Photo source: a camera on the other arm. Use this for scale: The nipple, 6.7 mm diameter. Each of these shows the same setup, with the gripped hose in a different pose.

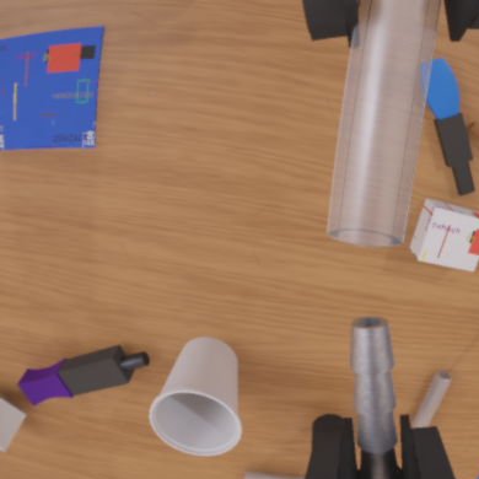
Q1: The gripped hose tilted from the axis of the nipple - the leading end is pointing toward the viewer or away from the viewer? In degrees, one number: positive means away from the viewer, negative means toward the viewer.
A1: 6
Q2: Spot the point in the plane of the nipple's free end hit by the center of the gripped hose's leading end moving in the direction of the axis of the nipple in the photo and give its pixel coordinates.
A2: x=369, y=325

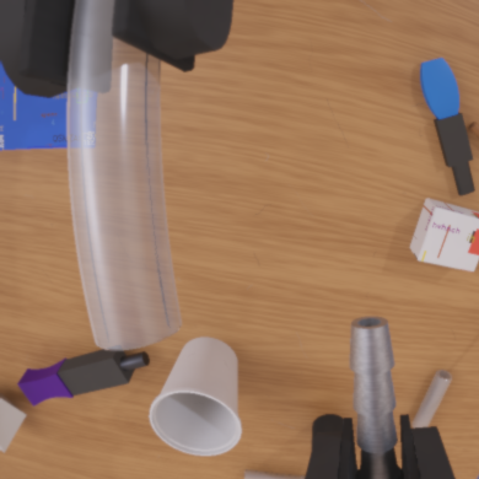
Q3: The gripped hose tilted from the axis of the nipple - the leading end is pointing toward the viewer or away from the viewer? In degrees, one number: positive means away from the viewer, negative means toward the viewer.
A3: -1
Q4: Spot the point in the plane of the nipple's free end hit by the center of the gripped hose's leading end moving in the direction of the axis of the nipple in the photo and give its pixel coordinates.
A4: x=153, y=387

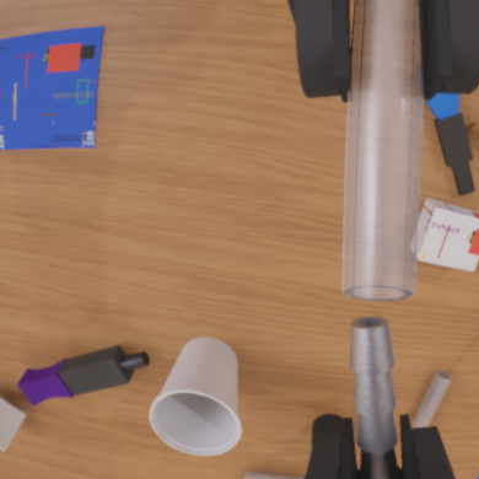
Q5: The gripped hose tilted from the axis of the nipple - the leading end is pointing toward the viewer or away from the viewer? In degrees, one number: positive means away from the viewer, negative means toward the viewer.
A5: -3
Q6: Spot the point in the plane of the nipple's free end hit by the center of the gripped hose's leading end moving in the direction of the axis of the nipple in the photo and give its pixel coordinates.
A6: x=379, y=321

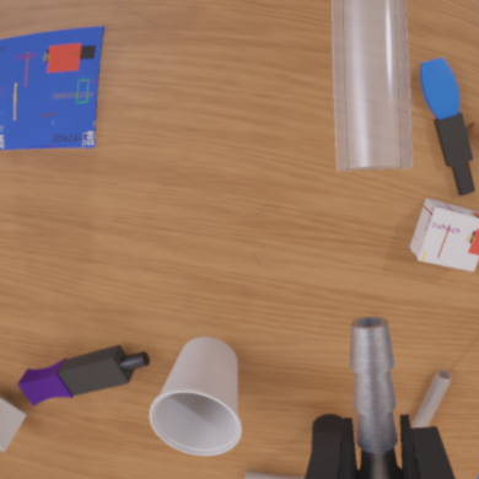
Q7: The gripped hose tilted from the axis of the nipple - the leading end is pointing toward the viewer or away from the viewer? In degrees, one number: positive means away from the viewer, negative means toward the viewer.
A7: 0
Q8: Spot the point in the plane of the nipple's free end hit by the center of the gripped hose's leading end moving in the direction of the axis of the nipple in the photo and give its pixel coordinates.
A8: x=381, y=320

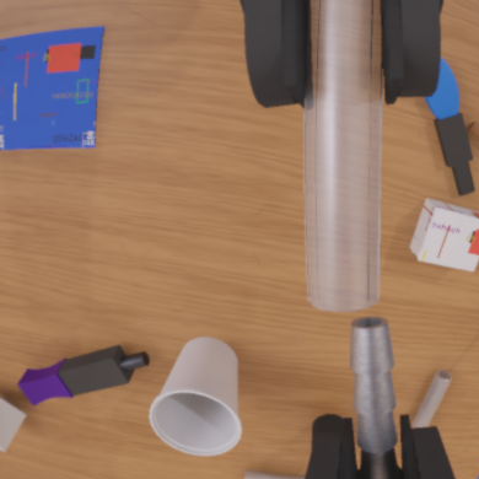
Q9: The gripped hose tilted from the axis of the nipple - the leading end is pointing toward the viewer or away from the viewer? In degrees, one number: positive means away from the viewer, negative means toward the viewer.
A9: 2
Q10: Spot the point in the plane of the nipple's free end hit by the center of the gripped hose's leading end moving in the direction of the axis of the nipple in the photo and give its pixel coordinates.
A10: x=345, y=321

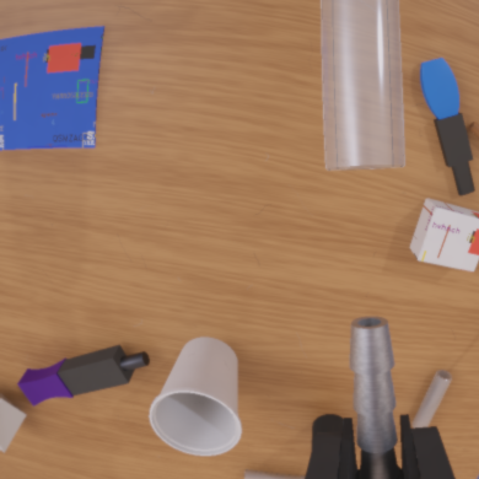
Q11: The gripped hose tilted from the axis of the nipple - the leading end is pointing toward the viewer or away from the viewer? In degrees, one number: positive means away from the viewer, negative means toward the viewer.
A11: 0
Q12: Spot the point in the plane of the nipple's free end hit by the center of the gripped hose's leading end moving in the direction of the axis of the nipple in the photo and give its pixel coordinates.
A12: x=373, y=327

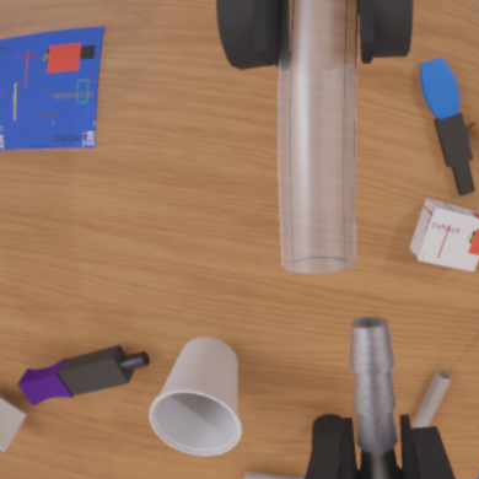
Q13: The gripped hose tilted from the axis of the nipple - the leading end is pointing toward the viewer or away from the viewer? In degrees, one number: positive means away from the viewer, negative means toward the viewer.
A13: 3
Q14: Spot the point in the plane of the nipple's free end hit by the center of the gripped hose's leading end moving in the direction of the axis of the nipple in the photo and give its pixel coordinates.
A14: x=324, y=324

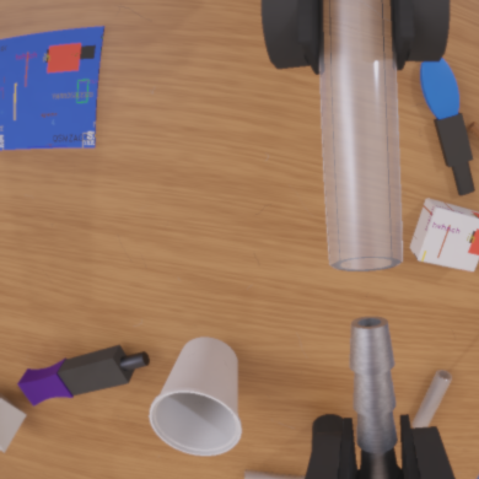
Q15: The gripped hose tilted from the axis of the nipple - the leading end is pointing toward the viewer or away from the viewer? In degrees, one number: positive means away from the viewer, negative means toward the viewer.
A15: 0
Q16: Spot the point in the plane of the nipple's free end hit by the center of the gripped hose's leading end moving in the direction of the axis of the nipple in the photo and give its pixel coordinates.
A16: x=369, y=322
